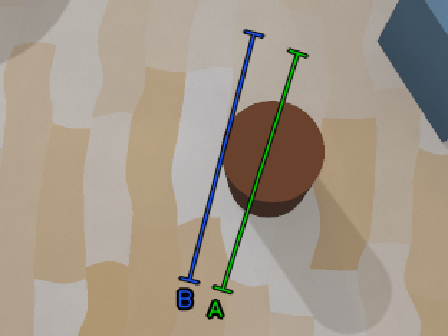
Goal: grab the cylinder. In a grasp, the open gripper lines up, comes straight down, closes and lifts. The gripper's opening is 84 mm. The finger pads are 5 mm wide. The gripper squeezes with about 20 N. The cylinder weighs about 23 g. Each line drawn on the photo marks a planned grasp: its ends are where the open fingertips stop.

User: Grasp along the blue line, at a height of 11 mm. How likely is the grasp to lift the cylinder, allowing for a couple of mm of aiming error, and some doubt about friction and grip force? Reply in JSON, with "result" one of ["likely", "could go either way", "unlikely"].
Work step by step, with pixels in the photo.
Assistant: Open fingertips: (189, 280) and (253, 33)
Way in: clear.
The fingers overlap it by 31 mm from their tips.
They meet a corner or a slope.
That's too steep for friction to hold.
Answer: {"result": "unlikely"}
